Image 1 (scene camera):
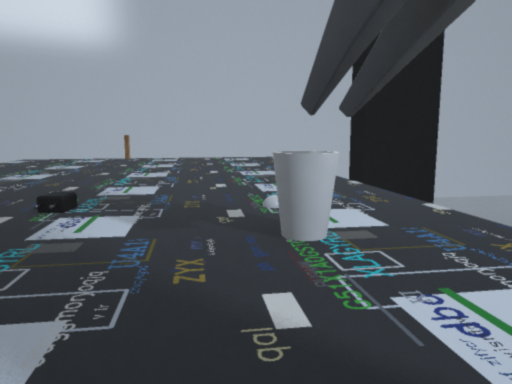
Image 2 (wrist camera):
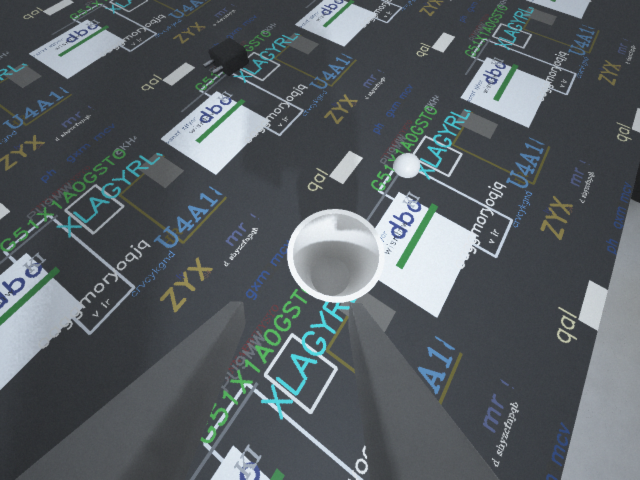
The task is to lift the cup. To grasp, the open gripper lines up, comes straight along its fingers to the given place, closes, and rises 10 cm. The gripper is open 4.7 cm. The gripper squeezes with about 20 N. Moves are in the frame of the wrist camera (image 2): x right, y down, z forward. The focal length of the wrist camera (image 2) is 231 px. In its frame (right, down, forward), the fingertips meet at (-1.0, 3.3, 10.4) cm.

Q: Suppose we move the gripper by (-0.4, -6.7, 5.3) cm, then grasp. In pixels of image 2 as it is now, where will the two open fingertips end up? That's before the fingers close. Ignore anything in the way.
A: (263, 189) and (333, 189)

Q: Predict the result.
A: The fingers miss it, and close on air.
